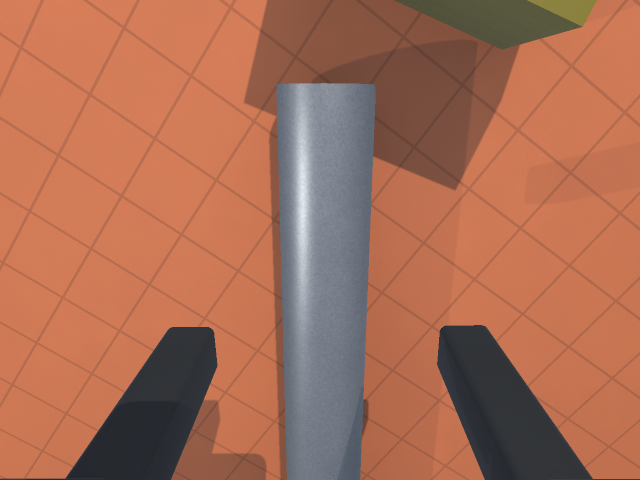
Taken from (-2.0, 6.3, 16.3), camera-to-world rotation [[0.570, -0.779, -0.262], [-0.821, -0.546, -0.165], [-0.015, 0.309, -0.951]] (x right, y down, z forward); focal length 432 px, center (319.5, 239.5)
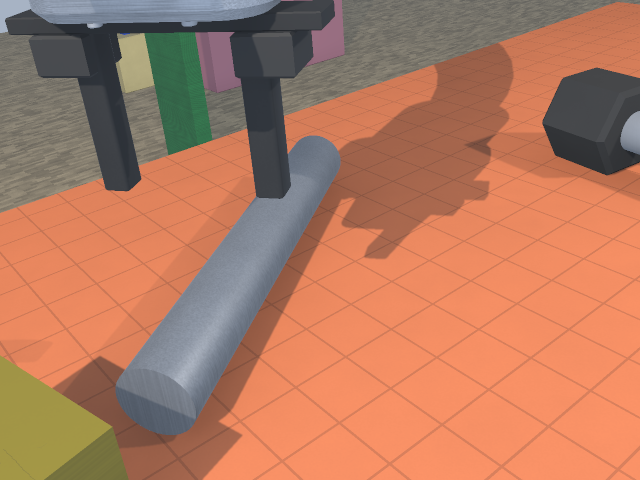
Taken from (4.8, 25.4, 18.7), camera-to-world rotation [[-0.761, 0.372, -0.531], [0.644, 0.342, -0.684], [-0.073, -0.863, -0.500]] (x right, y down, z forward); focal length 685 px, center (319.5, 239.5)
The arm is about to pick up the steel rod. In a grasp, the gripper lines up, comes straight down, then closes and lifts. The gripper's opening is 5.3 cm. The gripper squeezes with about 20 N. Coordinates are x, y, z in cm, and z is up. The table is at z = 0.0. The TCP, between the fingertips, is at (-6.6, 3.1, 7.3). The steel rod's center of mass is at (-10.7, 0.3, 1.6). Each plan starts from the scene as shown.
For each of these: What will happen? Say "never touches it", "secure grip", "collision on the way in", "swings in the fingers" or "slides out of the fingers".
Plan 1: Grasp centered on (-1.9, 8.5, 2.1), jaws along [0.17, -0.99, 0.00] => collision on the way in
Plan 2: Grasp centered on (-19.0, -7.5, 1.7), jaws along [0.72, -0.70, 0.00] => slides out of the fingers
